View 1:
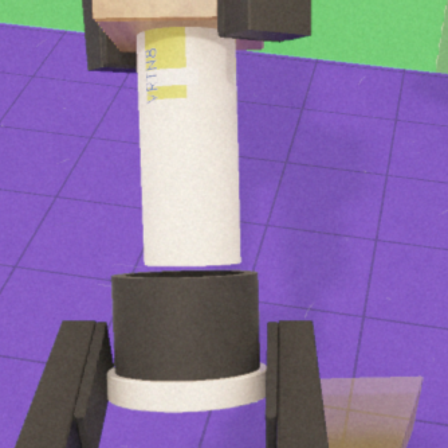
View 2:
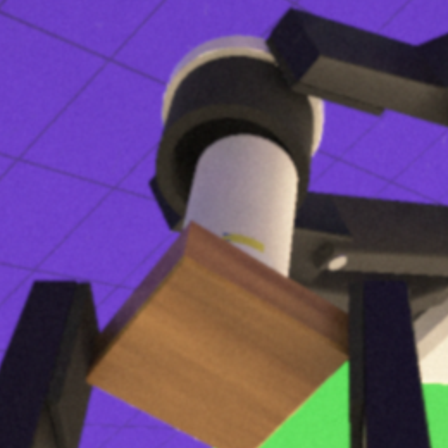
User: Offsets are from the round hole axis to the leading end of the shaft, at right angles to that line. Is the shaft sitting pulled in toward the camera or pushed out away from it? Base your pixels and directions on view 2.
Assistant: Pulled in toward the camera, 0.6 mm.
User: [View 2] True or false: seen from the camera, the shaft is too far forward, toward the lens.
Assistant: True
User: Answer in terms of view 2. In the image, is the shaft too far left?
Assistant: No
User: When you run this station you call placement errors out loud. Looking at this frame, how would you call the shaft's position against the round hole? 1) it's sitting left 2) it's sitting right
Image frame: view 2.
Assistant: 2
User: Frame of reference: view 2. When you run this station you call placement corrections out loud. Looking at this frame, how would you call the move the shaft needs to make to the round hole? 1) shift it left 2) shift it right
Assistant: 1
